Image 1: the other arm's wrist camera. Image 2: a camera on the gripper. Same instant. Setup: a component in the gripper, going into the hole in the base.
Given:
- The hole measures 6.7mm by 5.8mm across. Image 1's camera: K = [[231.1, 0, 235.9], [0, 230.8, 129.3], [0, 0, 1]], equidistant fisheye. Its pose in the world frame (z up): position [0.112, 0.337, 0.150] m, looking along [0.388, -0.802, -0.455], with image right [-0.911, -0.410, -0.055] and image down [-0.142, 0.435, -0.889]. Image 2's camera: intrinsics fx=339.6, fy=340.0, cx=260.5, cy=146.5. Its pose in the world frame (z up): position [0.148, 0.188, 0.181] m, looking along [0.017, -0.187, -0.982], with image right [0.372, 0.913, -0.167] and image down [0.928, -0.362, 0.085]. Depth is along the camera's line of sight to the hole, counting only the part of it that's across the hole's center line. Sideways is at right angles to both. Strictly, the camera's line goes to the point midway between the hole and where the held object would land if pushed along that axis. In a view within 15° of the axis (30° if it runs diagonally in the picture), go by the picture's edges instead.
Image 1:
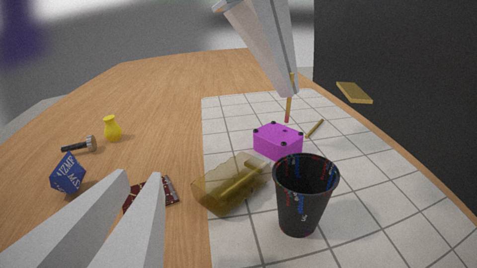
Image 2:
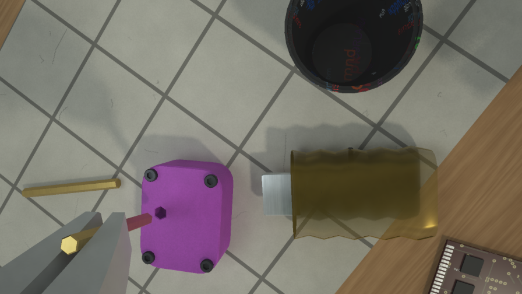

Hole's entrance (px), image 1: (285, 130)
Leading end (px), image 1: (286, 122)
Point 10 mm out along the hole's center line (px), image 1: (285, 122)
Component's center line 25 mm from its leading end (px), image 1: (288, 104)
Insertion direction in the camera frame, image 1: [0.05, 0.89, 0.45]
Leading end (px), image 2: (146, 218)
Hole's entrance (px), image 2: (160, 212)
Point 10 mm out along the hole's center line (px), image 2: (150, 218)
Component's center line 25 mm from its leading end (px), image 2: (124, 226)
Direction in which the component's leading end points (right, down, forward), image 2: [0.02, 0.09, 1.00]
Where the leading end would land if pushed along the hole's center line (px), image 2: (157, 212)
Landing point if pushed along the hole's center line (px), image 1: (286, 130)

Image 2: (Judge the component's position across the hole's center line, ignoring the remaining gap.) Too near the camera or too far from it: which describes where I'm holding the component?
Too far from it.

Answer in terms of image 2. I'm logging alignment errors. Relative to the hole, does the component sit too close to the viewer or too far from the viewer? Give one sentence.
It sits too far from the viewer.

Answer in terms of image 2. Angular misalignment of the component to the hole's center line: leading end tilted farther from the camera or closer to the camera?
Farther

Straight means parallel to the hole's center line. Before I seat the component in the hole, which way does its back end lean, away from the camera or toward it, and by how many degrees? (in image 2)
Toward the camera, by 12.4 degrees.

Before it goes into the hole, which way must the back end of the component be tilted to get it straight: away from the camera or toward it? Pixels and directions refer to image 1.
The back end must be tilted 12.6° away from the camera.
